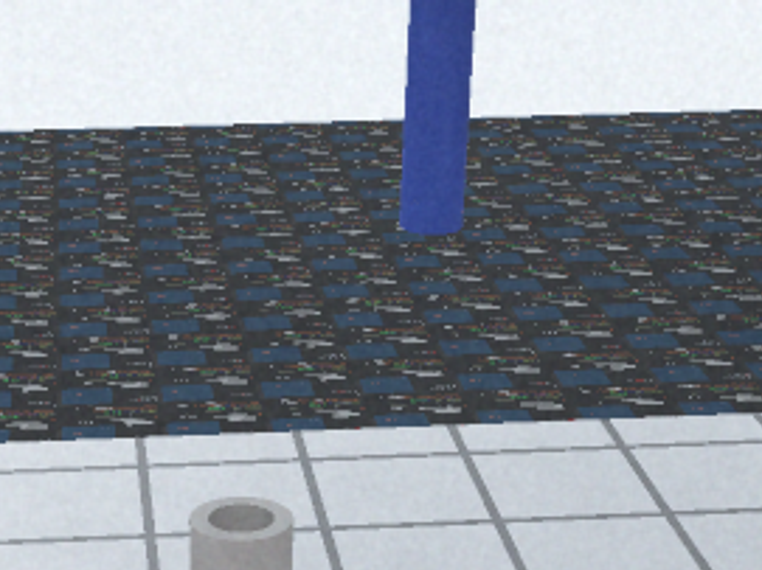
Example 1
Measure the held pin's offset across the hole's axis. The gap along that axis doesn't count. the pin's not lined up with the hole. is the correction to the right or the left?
to the left
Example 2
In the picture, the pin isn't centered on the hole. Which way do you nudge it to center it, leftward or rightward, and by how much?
Leftward, 29 mm
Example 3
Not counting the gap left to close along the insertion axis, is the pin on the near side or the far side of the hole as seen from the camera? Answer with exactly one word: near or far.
far
